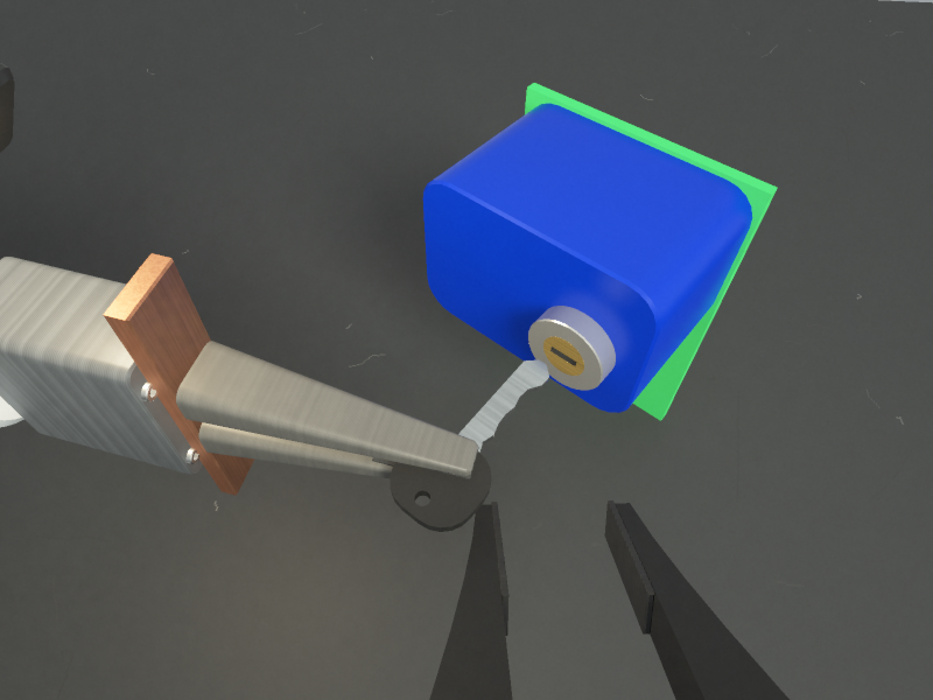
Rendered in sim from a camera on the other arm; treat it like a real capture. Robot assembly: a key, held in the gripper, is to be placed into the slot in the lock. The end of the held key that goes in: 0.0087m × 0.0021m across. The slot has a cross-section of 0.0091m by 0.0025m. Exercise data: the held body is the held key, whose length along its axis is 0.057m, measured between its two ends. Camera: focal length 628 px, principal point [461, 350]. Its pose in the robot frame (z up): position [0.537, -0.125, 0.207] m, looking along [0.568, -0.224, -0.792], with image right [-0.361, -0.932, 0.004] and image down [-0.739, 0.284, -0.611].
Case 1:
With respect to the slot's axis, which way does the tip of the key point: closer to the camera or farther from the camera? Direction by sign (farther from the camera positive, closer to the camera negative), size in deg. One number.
-0.8

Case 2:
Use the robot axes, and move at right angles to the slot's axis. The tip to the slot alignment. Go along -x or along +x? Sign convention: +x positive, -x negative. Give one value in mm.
-1.2

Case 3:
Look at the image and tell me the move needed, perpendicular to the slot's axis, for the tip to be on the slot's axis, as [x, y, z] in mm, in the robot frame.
[-1.2, -0.7, -4.9]

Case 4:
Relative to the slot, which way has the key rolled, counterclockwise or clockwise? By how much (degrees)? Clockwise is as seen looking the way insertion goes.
Clockwise, 2.5°

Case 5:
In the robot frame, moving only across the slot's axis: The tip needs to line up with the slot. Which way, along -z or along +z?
-z

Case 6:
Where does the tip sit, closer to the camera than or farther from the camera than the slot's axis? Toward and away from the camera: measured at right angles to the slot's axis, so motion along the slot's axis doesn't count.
Closer

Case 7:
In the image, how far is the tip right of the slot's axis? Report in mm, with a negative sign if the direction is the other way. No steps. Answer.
-2.9

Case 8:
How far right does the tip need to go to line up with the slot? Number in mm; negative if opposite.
2.9

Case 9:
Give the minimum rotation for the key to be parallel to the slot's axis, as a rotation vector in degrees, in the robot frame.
[1, 1, -2]

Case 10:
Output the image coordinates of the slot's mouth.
[563, 356]

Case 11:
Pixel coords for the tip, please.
[542, 364]

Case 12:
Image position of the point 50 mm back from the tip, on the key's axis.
[429, 492]

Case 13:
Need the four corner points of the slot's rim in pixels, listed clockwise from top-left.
[551, 346], [576, 361], [575, 366], [550, 351]

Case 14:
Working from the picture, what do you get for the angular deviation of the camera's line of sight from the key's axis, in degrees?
58.6°

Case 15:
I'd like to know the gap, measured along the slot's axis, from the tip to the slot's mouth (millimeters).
9.7 mm

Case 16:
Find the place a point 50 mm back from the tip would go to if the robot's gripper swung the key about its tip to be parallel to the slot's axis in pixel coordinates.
[424, 486]

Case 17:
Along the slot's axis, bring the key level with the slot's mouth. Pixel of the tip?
[561, 344]

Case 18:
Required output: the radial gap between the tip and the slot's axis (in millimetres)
5.0 mm

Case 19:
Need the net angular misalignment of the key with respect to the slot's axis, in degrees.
2.5°
